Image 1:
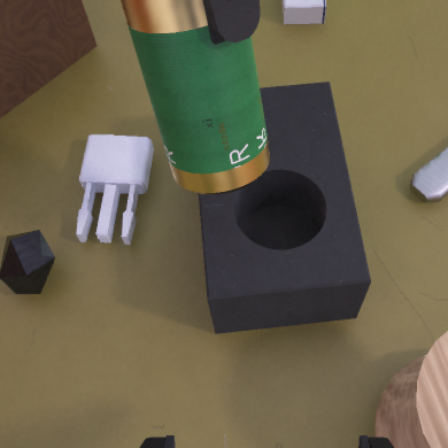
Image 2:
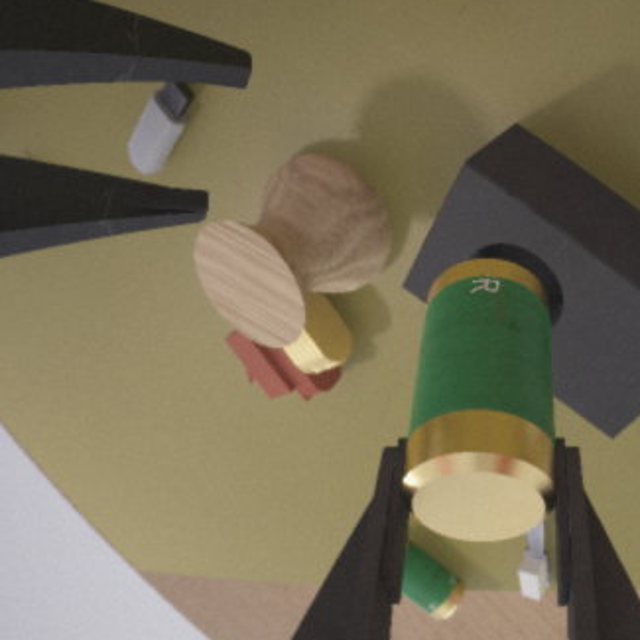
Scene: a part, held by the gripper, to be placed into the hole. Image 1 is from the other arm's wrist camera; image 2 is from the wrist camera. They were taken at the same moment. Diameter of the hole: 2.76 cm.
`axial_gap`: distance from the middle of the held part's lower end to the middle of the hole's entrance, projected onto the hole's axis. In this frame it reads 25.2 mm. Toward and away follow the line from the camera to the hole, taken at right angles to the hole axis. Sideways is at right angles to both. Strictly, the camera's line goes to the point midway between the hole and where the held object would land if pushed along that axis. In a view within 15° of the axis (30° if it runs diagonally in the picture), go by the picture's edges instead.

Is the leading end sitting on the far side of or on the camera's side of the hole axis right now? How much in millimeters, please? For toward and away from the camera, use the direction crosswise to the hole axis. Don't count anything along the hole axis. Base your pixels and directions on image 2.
Camera's side, 15.6 mm
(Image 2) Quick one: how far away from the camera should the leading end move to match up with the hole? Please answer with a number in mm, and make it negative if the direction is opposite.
+15.6
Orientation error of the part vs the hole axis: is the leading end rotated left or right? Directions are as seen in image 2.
Left
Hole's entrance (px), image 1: [280, 208]
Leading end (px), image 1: [222, 170]
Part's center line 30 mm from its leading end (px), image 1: [196, 55]
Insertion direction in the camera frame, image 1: [0.00, 0.40, 0.92]
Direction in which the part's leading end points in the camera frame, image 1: [0.14, 0.71, 0.69]
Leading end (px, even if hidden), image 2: [488, 301]
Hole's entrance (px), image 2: [512, 291]
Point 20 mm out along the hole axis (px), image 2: [477, 336]
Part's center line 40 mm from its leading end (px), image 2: [480, 458]
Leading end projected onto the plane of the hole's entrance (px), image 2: [534, 245]
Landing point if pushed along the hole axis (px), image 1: [228, 219]
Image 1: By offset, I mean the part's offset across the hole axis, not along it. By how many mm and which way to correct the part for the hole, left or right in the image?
15.5 mm right
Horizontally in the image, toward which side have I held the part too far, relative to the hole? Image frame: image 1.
The left.
